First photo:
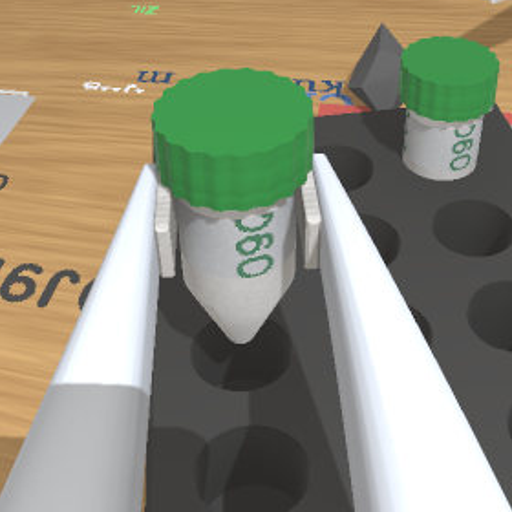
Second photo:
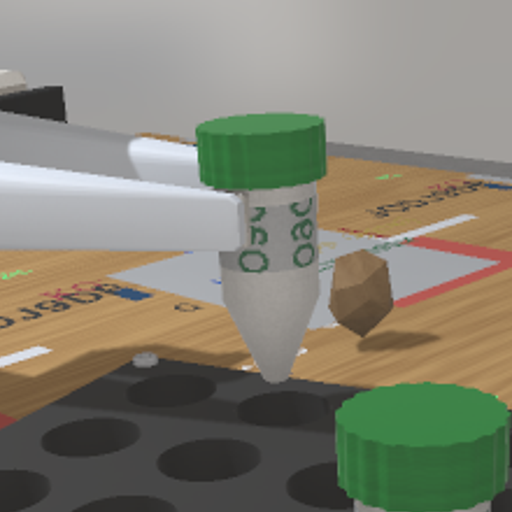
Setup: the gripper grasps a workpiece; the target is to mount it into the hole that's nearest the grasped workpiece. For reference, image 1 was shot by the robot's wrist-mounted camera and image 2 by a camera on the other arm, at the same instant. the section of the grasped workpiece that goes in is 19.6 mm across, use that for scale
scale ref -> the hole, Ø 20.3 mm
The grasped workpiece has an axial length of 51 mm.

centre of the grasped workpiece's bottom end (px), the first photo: (240, 334)
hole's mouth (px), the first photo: (241, 350)
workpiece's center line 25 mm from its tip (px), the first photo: (237, 237)
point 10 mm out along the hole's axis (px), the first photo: (240, 317)
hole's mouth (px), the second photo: (282, 408)
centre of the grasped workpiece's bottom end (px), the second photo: (276, 378)
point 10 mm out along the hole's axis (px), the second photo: (280, 363)
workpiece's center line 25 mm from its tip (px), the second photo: (268, 259)
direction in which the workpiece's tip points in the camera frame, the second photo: [0.05, 0.90, 0.43]
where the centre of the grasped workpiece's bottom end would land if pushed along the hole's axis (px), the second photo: (277, 407)
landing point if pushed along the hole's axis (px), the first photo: (241, 355)
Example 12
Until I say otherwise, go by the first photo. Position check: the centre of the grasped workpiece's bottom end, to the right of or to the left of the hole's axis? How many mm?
0 mm
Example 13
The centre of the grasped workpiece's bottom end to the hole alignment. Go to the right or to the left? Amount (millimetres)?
0 mm
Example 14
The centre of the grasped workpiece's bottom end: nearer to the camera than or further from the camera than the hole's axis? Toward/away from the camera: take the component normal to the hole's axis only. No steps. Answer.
nearer
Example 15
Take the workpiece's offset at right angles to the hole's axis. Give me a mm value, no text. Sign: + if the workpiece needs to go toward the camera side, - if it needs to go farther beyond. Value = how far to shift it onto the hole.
-1
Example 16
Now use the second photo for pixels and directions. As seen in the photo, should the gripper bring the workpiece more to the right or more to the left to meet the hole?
It should bring it more to the right.
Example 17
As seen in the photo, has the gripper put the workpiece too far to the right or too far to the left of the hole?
It has put it too far to the left.
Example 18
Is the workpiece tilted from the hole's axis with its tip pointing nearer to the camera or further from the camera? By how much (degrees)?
0 deg
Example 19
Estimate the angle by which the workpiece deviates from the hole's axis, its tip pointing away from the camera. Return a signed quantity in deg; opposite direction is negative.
0
